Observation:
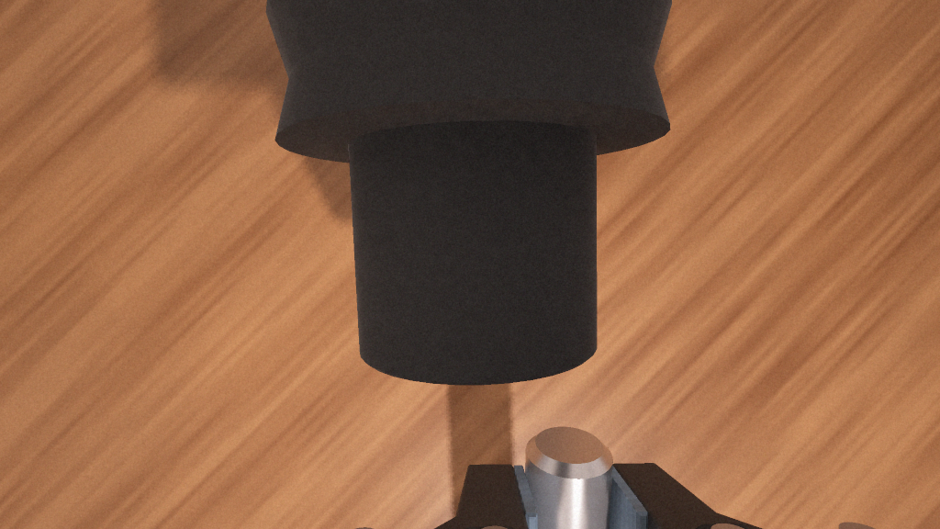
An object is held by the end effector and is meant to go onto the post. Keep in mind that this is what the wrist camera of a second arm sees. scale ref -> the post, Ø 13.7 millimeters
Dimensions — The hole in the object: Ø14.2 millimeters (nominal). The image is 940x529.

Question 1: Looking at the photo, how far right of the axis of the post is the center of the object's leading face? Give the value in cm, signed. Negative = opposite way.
-1.1
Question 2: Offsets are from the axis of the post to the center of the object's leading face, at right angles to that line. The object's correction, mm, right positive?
11 mm
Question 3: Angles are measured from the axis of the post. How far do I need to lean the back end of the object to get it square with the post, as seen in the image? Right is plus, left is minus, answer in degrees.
2.5°
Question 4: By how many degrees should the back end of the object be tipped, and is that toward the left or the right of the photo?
2.5°, toward the right.
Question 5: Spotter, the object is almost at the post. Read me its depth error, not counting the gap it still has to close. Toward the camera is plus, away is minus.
+30 mm
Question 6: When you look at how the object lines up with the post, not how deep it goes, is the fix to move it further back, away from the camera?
Yes
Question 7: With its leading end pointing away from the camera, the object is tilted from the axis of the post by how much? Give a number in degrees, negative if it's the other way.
-3.7
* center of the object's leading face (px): [477, 344]
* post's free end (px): [568, 443]
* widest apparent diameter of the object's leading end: 236 px
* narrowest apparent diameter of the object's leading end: 67 px
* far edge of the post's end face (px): [567, 426]
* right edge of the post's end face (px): [603, 446]
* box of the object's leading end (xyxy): [360, 319, 596, 386]
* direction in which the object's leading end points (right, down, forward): [0.03, 0.99, 0.10]
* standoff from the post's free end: 2.7 cm
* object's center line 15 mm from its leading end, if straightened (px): [479, 172]
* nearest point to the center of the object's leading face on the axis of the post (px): [576, 280]
